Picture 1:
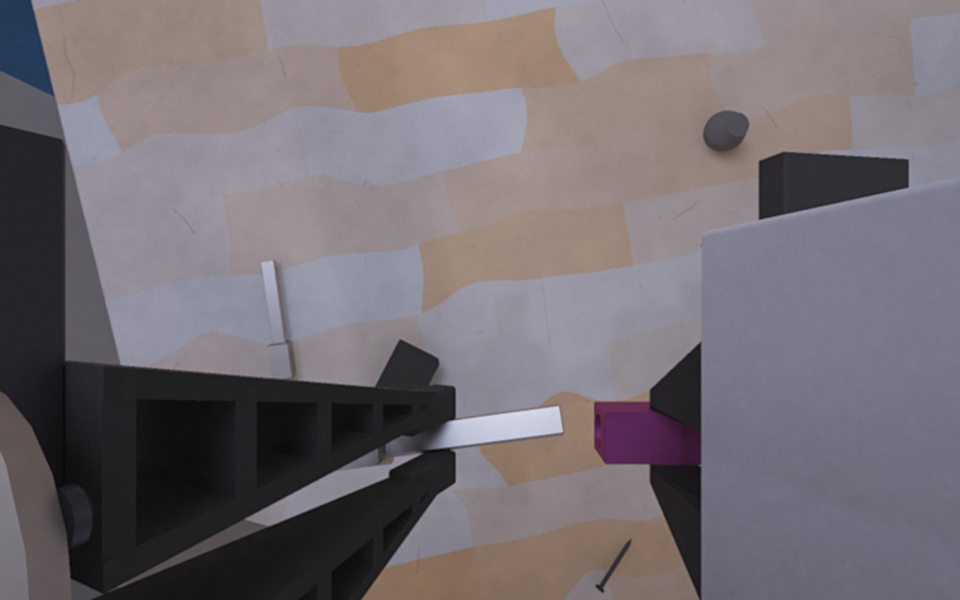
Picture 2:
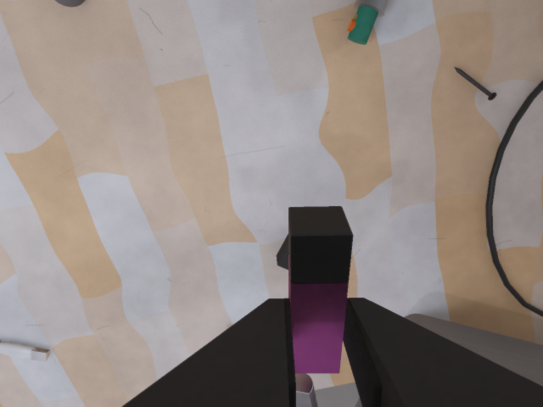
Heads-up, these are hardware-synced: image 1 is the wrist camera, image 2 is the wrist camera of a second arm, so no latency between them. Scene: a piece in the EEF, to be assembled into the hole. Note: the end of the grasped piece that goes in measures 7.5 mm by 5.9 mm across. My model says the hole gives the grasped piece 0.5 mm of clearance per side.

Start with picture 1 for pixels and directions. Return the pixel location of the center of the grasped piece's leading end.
(561, 419)
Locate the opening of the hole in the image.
(598, 431)
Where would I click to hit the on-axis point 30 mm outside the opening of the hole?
(480, 430)
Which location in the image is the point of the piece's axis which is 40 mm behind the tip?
(406, 440)
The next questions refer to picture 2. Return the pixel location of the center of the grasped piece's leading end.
(299, 384)
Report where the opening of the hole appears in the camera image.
(312, 353)
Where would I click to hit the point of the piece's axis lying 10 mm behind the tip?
(304, 403)
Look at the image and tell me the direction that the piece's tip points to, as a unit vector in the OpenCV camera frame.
[-0.18, -0.85, -0.50]
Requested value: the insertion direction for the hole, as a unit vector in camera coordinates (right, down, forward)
[-0.02, -0.89, -0.45]
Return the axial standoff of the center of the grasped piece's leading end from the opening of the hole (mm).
9.6 mm
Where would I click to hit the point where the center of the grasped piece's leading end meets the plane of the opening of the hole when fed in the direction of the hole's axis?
(300, 361)
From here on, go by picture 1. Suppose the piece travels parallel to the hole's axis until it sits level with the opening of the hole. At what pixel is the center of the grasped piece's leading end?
(600, 419)
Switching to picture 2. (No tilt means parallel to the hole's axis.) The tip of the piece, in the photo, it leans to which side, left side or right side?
left
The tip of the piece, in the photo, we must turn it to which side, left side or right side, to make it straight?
right
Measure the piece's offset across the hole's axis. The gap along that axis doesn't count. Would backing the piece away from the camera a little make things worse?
No
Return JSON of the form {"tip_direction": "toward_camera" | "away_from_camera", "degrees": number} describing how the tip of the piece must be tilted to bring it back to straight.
{"tip_direction": "away_from_camera", "degrees": 5}
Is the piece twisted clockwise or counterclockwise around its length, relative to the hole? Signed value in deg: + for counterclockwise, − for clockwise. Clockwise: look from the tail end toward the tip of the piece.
17
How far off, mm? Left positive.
3.2 mm
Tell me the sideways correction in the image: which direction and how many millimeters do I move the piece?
Right, 3.2 mm
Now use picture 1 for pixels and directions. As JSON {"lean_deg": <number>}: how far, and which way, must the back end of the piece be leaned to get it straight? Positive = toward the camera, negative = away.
{"lean_deg": 6}
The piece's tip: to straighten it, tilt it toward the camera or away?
Away, by 6°.
